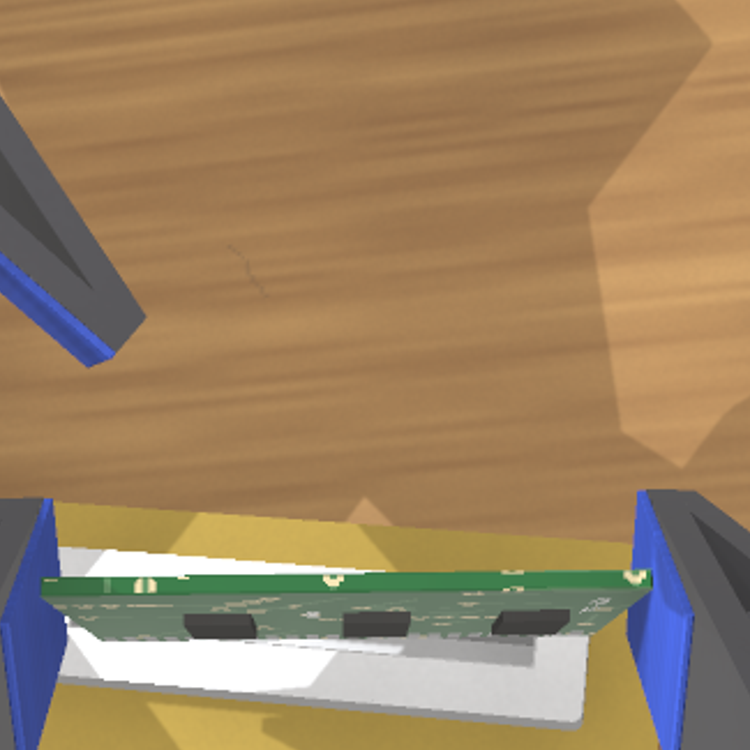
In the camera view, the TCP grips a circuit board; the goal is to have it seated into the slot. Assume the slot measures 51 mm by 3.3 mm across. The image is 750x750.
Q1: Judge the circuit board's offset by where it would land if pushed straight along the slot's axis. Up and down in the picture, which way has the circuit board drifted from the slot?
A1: Down
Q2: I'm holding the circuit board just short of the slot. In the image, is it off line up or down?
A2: down
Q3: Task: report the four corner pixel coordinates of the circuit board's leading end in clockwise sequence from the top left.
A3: (107, 626), (586, 620), (586, 636), (107, 642)
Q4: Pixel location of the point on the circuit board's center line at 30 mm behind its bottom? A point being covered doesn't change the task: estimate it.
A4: (346, 588)
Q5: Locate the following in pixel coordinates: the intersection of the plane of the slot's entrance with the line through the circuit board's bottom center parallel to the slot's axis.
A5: (361, 652)
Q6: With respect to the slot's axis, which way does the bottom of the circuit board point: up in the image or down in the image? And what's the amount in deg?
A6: up, 6°
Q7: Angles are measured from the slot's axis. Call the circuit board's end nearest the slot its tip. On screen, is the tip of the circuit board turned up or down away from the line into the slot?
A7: up
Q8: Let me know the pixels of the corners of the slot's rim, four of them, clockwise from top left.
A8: (74, 596), (534, 634), (532, 665), (69, 625)
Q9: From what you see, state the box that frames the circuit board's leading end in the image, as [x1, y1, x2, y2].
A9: [107, 620, 586, 642]
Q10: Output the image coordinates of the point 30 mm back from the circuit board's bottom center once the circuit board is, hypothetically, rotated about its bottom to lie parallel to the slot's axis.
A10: (294, 552)
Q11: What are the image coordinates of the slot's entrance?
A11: (296, 630)
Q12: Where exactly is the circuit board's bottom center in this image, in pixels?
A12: (346, 631)
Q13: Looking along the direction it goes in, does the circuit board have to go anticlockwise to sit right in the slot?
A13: No
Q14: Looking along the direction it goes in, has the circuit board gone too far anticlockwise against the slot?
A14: Yes
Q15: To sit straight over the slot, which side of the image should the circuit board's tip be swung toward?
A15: Right
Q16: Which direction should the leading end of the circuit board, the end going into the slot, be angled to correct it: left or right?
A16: right
